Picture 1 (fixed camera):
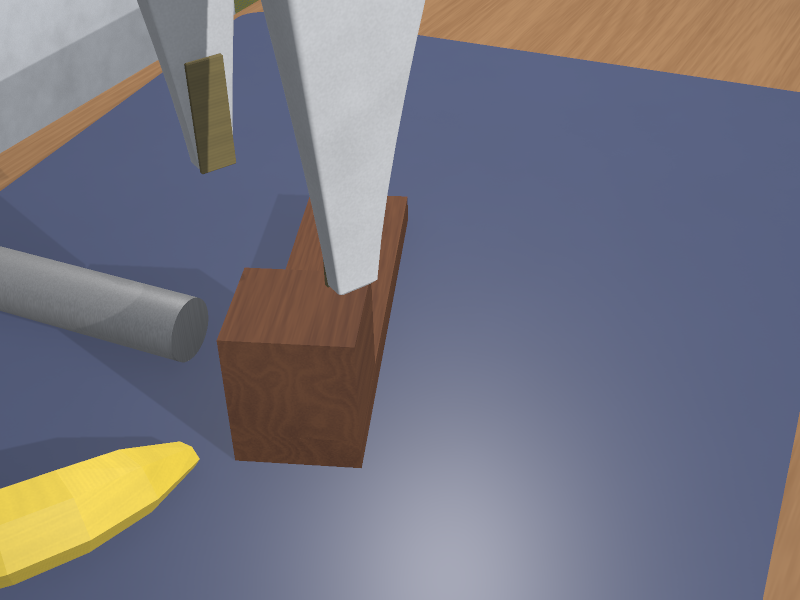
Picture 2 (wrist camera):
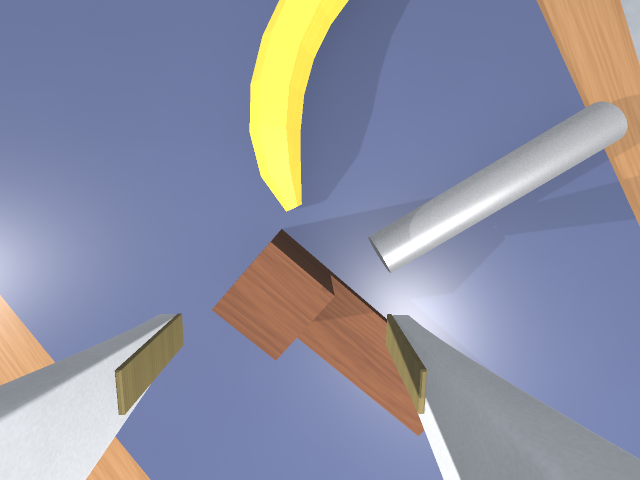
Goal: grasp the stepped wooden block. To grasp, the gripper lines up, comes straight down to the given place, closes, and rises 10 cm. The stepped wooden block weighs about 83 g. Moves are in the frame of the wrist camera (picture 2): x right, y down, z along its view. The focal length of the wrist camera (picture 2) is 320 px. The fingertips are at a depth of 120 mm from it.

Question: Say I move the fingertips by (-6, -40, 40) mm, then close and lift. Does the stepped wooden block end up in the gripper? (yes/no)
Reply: no

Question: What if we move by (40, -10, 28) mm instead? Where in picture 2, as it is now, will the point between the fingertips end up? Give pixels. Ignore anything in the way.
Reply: (377, 291)

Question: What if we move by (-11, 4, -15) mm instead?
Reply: (248, 354)

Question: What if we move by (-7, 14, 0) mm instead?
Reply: (268, 367)
